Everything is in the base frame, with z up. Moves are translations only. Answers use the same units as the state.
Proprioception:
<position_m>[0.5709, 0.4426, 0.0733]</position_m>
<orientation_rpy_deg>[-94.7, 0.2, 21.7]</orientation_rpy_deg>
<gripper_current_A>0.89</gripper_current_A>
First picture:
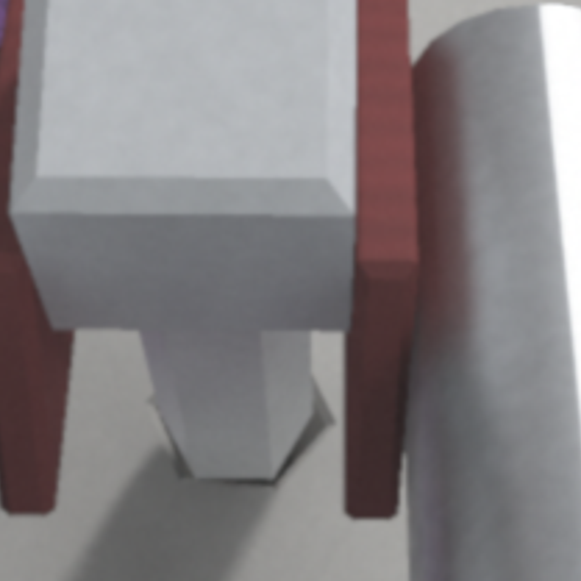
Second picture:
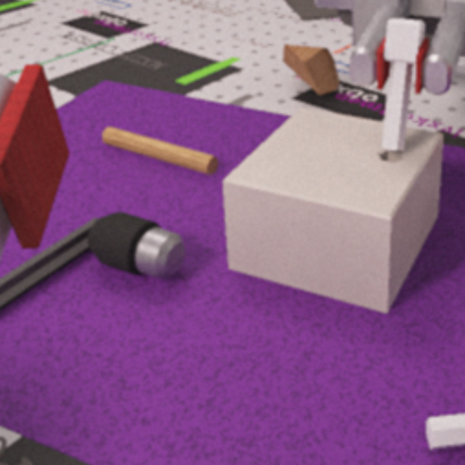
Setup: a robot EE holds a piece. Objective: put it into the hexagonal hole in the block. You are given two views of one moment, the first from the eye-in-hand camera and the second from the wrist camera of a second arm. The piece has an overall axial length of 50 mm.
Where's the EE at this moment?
[0.5709, 0.4426, 0.0733]
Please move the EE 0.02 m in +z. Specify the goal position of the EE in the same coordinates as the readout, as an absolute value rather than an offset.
[0.5709, 0.4426, 0.0933]
